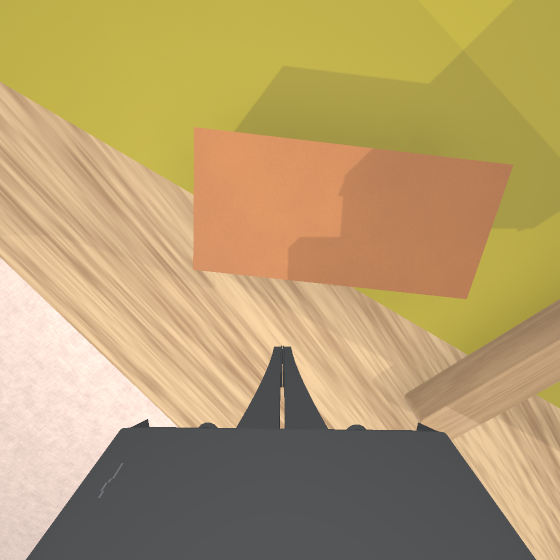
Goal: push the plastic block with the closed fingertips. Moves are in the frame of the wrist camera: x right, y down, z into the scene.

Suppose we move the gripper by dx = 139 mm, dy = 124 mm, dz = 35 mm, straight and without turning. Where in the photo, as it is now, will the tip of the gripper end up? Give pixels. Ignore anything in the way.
[502, 533]

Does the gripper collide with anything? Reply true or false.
false
